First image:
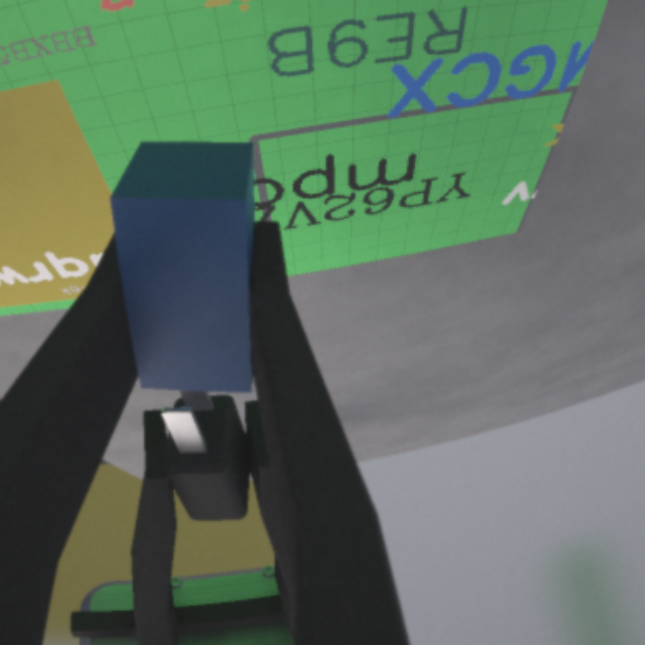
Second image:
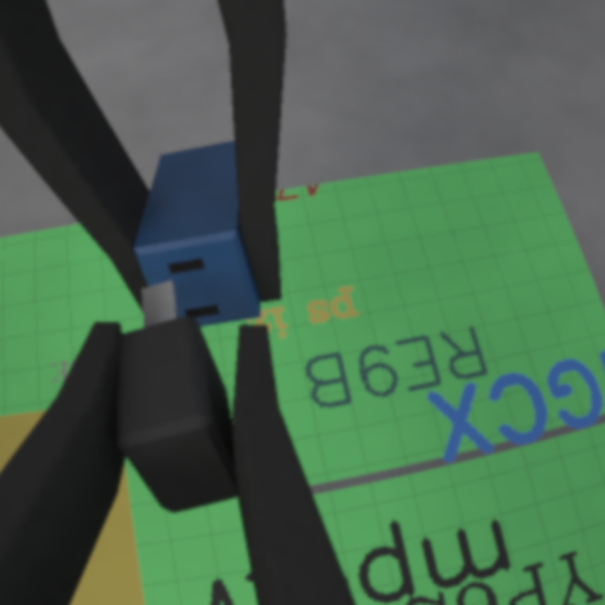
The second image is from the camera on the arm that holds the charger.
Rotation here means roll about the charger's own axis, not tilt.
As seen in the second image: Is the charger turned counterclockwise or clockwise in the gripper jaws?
Counterclockwise
